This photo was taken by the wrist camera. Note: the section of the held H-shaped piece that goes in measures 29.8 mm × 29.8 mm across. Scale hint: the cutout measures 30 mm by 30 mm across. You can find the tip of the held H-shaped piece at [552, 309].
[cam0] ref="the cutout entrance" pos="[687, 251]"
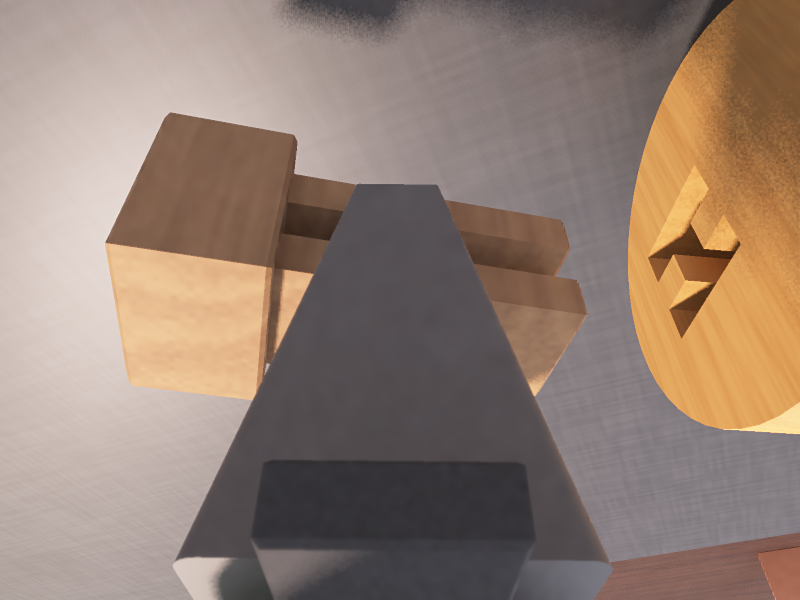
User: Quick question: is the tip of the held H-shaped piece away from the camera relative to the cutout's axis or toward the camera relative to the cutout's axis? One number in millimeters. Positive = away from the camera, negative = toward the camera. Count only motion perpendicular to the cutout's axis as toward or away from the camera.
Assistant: -4

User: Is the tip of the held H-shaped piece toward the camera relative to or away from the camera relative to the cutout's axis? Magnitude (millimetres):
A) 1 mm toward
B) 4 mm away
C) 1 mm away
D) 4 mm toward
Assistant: D

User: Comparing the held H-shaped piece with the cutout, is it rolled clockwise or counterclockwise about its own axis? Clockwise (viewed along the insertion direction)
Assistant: clockwise

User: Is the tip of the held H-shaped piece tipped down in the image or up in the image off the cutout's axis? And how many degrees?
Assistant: down, 4°

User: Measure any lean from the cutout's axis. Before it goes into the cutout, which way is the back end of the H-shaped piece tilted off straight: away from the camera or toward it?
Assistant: The back end is tilted 4° toward the camera.

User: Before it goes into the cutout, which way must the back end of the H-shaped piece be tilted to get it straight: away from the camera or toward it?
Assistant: The back end must be tilted 4° away from the camera.

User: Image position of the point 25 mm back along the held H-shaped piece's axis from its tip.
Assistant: [448, 294]

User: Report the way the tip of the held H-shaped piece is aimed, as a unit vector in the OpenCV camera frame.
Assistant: [0.98, 0.14, 0.15]

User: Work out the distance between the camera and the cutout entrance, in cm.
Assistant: 17.1 cm

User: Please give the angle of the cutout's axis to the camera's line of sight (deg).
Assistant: 62°

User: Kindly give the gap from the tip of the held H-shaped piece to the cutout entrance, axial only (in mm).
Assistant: 33 mm

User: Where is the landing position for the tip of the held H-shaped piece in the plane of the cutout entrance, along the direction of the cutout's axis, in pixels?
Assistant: [688, 320]

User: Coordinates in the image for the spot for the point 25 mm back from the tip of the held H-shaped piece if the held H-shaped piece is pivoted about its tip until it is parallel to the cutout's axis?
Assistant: [446, 301]

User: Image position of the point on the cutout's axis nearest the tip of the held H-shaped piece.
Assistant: [554, 240]

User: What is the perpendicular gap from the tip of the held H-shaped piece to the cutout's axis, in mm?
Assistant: 17 mm
